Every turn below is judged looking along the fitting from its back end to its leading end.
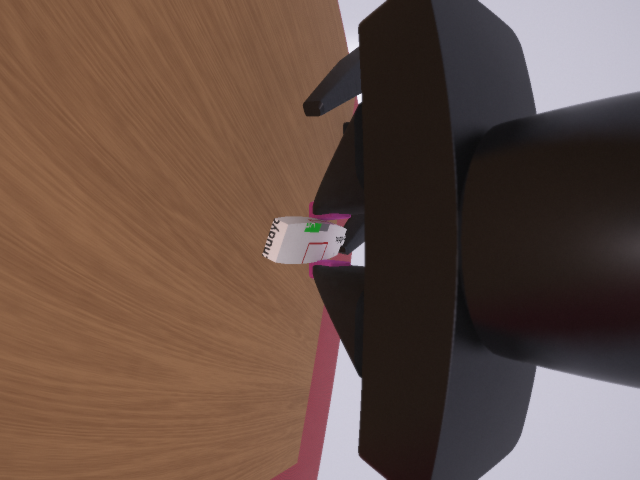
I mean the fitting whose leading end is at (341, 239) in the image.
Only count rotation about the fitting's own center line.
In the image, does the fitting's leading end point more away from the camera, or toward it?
Away
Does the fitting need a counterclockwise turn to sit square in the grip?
Yes
